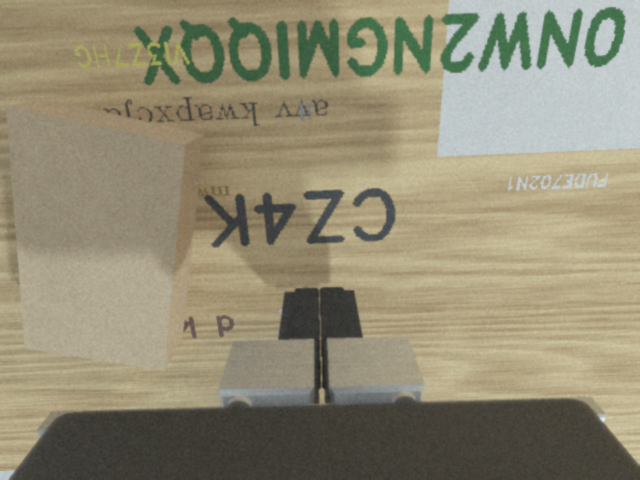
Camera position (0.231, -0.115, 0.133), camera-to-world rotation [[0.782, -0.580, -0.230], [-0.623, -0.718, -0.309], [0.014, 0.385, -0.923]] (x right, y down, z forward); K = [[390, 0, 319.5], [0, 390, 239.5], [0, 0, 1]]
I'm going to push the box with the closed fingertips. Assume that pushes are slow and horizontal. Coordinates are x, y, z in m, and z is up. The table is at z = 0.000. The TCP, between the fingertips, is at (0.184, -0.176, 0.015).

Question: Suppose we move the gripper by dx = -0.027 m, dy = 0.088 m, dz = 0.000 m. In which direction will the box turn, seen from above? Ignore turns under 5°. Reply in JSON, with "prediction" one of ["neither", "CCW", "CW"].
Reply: {"prediction": "CCW"}

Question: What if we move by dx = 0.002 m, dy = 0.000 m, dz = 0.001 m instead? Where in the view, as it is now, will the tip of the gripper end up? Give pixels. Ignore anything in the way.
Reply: (324, 309)
